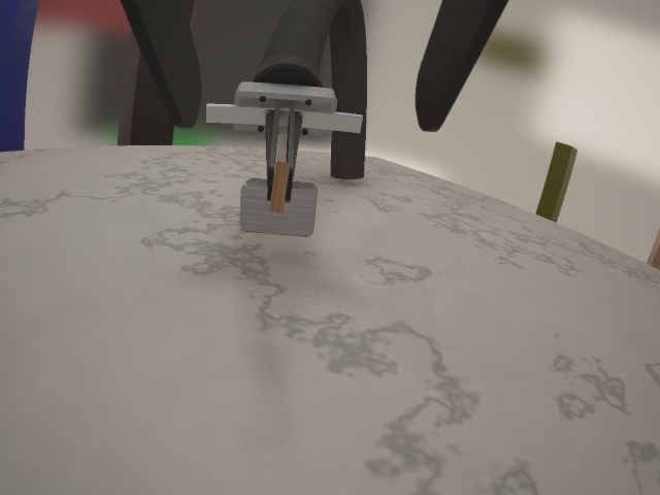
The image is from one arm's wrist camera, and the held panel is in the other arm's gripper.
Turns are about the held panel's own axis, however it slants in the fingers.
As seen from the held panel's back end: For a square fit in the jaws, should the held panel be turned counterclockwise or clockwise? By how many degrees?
Clockwise, 4.6°
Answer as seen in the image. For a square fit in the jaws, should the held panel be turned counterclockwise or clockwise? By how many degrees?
Counterclockwise, 4.6°
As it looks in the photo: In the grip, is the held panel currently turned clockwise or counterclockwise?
Clockwise
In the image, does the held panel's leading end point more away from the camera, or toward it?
Toward
